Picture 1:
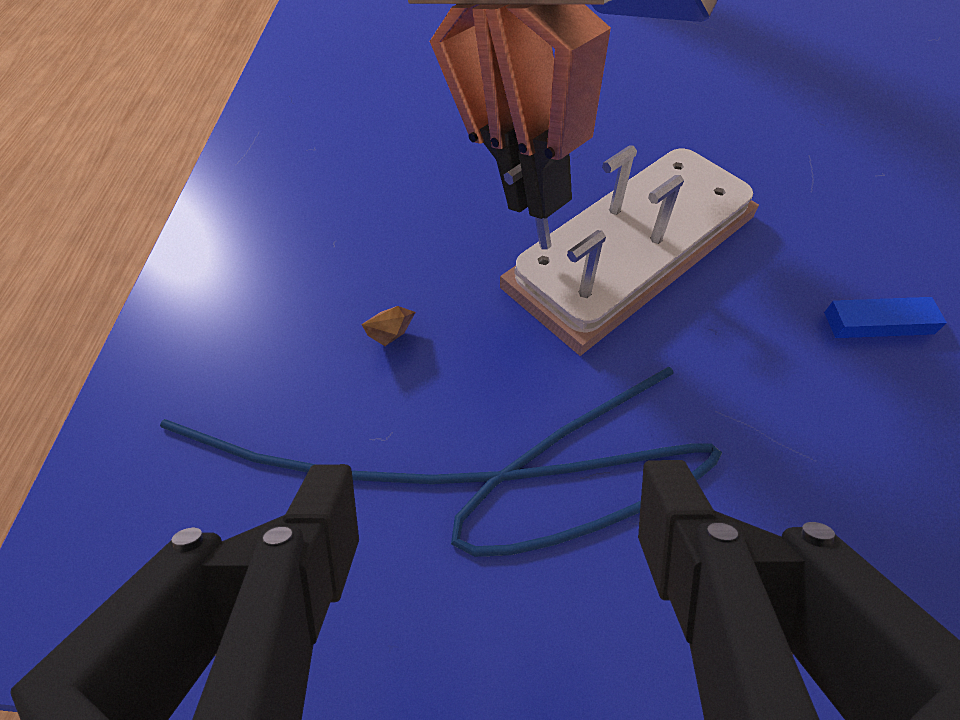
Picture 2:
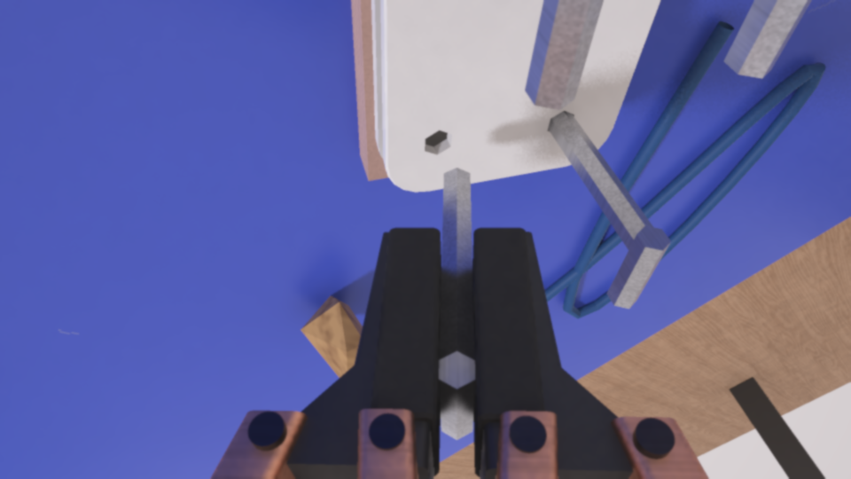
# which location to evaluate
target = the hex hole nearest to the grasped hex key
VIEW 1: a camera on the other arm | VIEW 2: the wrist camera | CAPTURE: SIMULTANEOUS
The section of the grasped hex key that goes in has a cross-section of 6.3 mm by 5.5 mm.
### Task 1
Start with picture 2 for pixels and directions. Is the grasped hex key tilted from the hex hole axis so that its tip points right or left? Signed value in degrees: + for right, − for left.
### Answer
17

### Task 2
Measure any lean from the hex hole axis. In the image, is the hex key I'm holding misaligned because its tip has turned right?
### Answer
Yes

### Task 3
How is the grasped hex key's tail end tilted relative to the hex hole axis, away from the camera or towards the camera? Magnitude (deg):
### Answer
Towards, 8°

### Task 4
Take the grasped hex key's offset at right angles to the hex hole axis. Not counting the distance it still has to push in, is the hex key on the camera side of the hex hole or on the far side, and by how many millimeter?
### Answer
On the far side, 1 mm.

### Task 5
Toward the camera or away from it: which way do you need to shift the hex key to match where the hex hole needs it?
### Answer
Toward
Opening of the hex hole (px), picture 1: [543, 260]
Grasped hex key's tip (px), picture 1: [545, 247]
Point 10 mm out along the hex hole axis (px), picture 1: [545, 247]
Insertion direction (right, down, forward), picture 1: [0.02, 0.55, 0.84]
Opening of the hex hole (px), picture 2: [438, 142]
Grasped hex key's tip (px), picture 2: [457, 177]
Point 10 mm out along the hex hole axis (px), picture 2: [452, 173]
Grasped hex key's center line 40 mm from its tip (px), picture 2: [456, 344]
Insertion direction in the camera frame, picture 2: [-0.28, -0.74, 0.61]
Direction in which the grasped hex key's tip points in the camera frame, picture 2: [0.04, -0.75, 0.66]
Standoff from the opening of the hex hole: 11 mm
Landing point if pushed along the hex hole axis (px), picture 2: [441, 143]
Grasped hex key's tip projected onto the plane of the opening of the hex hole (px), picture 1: [544, 261]

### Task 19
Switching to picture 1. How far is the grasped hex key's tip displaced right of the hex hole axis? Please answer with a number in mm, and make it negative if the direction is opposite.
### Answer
0
